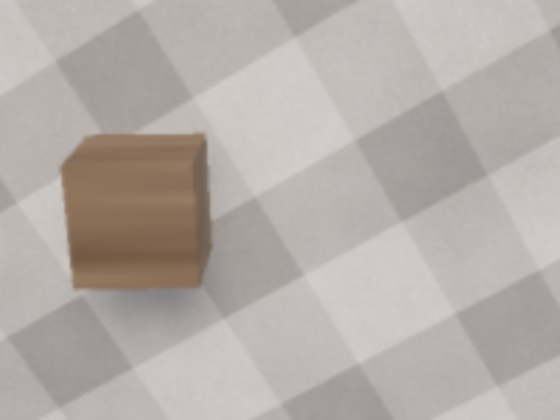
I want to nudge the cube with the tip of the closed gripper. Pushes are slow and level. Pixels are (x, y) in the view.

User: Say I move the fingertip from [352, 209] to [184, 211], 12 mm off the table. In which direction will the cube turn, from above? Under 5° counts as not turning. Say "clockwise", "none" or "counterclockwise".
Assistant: none
